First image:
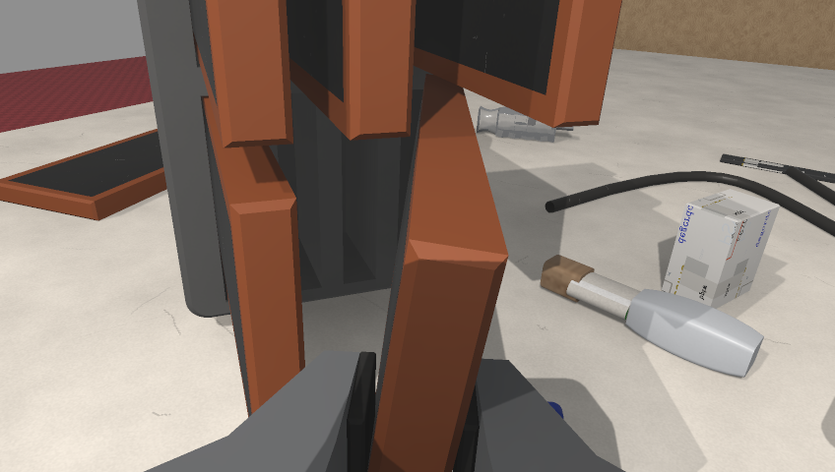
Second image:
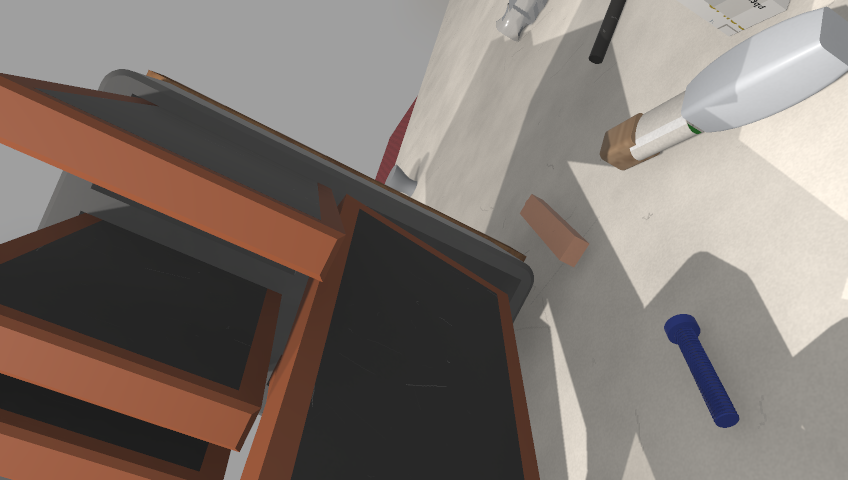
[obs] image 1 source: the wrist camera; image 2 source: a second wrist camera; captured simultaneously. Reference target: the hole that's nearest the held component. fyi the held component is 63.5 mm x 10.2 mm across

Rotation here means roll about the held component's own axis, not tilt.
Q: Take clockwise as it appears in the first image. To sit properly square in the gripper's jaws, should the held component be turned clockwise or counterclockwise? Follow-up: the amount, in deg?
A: 6.9 deg counterclockwise
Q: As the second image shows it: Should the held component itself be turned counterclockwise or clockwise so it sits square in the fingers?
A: counterclockwise
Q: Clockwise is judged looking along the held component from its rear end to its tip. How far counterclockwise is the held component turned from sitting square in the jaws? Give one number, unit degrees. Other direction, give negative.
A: -6.9
